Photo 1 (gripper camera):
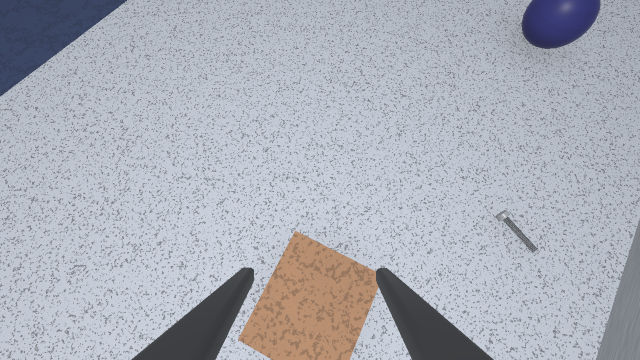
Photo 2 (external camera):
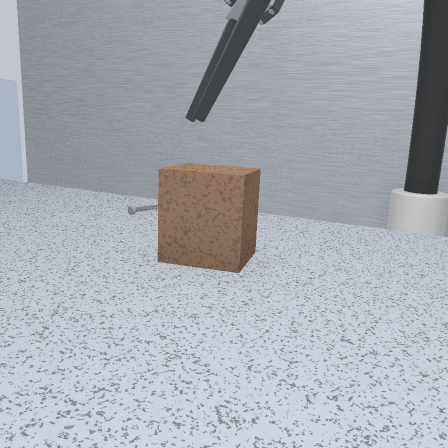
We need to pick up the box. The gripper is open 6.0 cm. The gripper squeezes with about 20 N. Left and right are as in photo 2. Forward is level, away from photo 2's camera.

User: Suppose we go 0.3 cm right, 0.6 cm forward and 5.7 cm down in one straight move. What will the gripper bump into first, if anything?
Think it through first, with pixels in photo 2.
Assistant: Path of the gripper's tip: (193, 120) to (196, 188)
Height above the table: 11.7 cm to 6.0 cm
After 3.8 cm, a finger hits the box at (203, 172).
Answer: The box
